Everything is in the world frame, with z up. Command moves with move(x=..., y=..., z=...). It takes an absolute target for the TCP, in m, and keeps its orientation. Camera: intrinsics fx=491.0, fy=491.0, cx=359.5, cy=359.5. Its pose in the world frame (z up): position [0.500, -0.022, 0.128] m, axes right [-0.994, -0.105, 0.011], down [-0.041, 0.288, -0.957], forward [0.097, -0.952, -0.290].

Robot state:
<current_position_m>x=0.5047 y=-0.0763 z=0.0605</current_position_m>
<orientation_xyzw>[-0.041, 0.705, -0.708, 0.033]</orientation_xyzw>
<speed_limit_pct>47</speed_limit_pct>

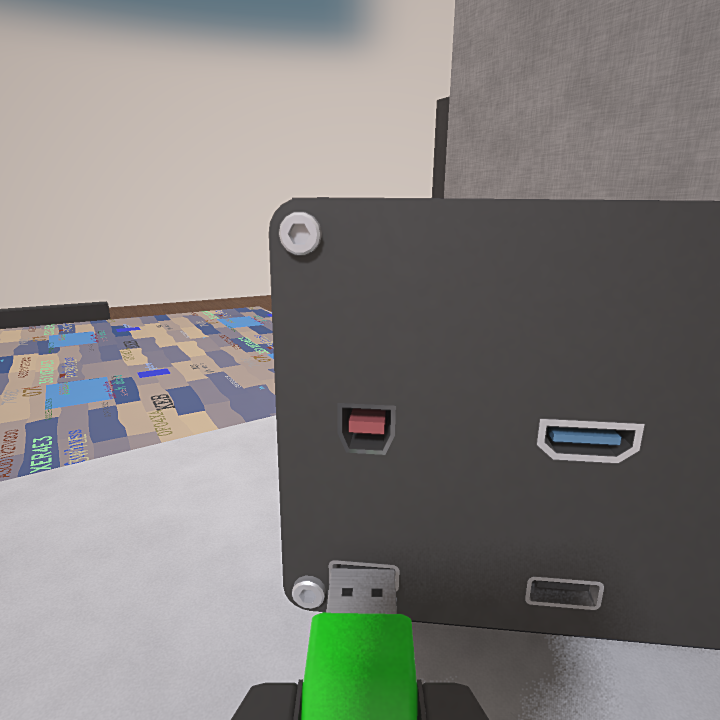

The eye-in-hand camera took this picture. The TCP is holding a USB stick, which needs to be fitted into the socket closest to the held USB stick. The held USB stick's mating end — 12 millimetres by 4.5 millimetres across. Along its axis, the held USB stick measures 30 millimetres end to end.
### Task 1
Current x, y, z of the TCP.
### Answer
x=0.5047 y=-0.0763 z=0.0605
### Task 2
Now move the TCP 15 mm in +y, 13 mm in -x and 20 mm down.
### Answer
move(x=0.4917, y=-0.0613, z=0.0405)
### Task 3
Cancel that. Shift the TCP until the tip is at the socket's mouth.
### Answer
move(x=0.5048, y=-0.0801, z=0.0574)
